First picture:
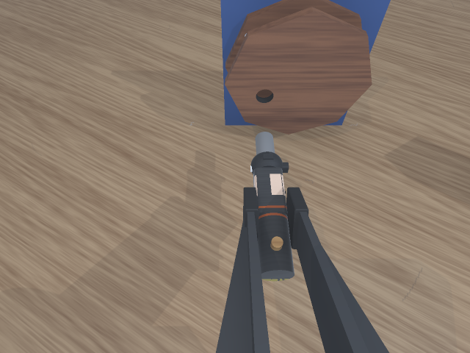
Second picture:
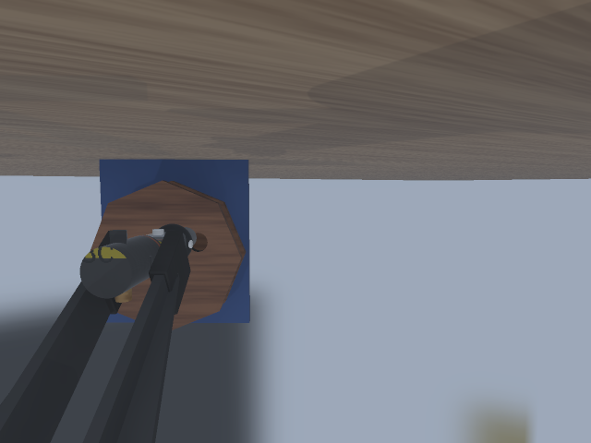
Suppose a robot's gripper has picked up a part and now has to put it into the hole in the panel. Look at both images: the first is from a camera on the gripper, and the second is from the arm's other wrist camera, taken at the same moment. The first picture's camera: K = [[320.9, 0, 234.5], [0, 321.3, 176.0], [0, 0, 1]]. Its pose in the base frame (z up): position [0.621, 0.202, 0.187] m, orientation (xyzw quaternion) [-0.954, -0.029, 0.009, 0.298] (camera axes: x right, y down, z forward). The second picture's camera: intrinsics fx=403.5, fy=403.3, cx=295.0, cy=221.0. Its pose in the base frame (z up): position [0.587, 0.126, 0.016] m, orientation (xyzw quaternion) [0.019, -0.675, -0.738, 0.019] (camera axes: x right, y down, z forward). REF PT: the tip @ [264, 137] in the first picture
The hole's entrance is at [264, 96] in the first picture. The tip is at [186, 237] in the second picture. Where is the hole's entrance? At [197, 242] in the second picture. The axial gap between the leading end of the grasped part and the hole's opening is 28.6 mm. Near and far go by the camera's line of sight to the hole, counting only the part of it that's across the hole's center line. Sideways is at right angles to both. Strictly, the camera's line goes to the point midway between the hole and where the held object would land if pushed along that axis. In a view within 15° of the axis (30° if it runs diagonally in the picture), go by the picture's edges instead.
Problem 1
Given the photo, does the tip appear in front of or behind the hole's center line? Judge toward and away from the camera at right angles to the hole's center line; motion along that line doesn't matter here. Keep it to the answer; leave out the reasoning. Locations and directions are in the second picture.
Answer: In front
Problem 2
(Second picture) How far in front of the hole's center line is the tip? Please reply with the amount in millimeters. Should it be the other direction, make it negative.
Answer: 4.2
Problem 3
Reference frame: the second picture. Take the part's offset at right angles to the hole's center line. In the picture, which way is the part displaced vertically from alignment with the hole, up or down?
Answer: Up
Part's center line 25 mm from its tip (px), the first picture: [267, 171]
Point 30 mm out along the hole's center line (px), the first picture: [267, 131]
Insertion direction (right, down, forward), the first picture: [0.00, -0.82, 0.57]
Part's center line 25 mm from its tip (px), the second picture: [169, 244]
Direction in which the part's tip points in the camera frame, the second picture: [0.03, -0.09, 1.00]
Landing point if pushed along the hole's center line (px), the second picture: [200, 231]
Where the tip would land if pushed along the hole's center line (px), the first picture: [261, 104]
